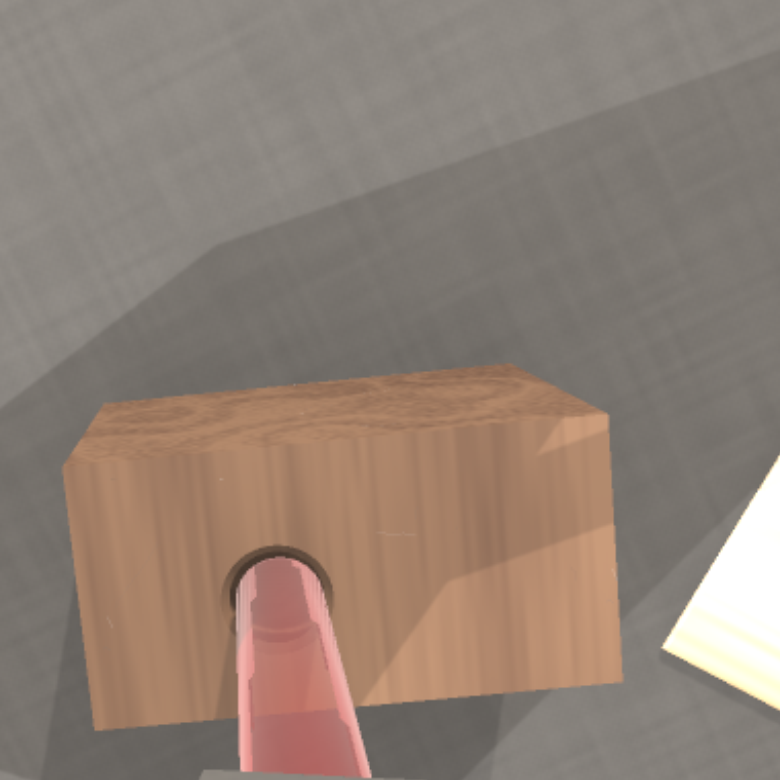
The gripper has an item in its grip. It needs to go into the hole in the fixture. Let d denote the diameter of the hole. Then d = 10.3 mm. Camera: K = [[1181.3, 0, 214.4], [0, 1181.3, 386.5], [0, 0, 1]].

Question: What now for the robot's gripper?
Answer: It's lined up and straight, so push it straight in.
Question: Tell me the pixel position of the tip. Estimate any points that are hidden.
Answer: [279, 597]
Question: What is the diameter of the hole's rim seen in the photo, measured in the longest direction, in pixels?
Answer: 96 px
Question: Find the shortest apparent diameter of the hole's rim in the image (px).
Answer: 91 px
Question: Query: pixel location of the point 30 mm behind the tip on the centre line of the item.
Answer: [295, 712]
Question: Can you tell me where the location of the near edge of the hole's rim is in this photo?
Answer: [271, 554]
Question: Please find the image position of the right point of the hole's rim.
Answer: [324, 594]
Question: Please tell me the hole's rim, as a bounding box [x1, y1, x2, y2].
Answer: [229, 553, 325, 645]
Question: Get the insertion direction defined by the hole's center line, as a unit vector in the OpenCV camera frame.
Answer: [0.01, -0.14, 0.99]
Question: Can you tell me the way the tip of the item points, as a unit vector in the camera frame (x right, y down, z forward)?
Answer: [0.01, -0.14, 0.99]
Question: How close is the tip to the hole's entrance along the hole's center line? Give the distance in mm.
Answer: 0 mm
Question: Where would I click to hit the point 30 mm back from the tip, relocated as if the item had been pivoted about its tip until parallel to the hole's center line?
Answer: [295, 713]
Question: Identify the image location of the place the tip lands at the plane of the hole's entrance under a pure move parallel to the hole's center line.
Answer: [279, 596]
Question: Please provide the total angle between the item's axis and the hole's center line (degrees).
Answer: 0°
